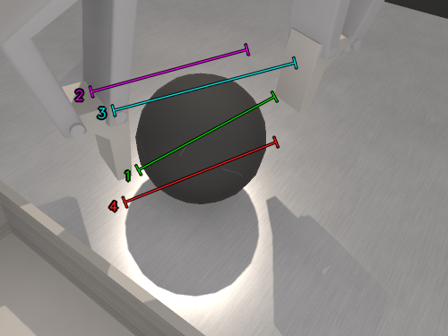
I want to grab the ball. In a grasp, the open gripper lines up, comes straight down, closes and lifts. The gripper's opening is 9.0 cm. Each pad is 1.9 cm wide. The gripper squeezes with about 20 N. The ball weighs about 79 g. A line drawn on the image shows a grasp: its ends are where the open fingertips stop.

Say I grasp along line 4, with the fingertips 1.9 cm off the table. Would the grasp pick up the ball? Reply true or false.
true
